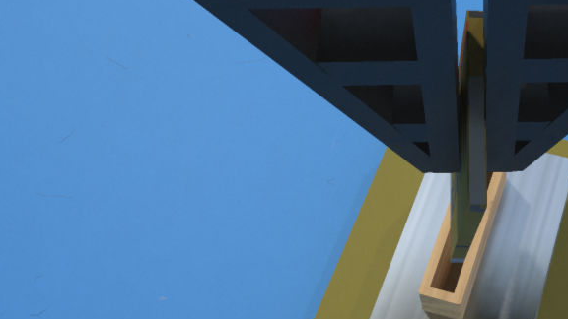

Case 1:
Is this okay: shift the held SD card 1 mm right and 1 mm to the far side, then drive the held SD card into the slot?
Not yet. That move goes the wrong way. Tilt the held SD card's tail end 5° left and 13° to the far side, pivoting on its lower end. Twist it 17° clockwise, as seen from its tail end. Move the held SD card 1 mm right and 1 mm to the near side. Then slide it straight in.
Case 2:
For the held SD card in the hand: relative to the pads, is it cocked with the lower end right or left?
Left
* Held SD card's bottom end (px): [456, 187]
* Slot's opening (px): [465, 220]
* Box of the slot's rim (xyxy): [429, 154, 497, 293]
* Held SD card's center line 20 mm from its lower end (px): [467, 141]
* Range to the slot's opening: 11.4 cm
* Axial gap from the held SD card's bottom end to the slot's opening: 9 mm
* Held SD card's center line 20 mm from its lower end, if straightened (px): [451, 112]
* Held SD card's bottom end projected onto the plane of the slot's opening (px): [458, 213]
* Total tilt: 14°
